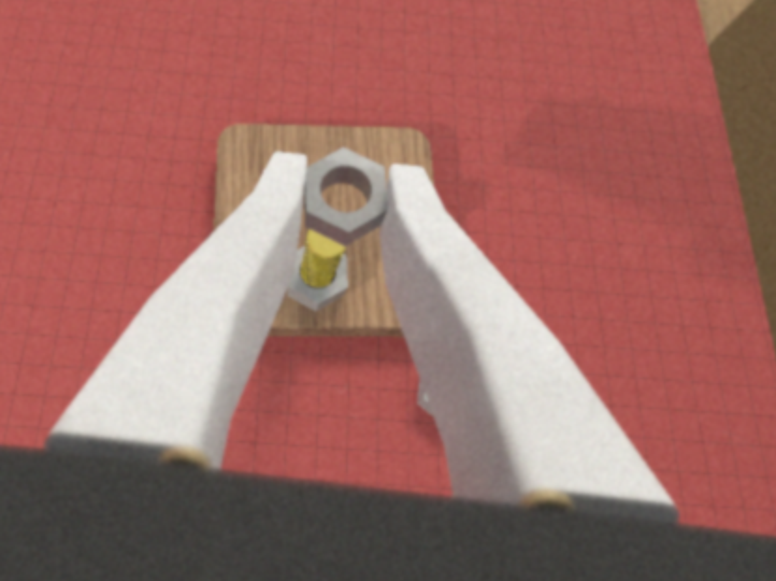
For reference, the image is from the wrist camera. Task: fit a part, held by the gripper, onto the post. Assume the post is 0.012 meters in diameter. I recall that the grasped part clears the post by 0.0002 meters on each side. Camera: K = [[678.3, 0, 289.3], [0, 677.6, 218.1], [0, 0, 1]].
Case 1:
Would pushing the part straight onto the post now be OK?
Not yet. Swing the part's tail end 2° right, pivoting on its bottom. Move the part 1.4 mm left and 1.7 mm to the far side. Then push it straight on.
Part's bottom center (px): (342, 206)
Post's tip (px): (327, 238)
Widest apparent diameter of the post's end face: 40 px
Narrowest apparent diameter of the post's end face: 36 px
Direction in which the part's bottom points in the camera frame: [-0.01, 0.39, 0.92]
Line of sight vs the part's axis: 25°
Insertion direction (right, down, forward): [-0.05, 0.39, 0.92]
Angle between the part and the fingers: 48°
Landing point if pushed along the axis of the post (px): (330, 244)
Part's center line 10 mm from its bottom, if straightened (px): (347, 189)
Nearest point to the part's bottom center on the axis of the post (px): (338, 198)
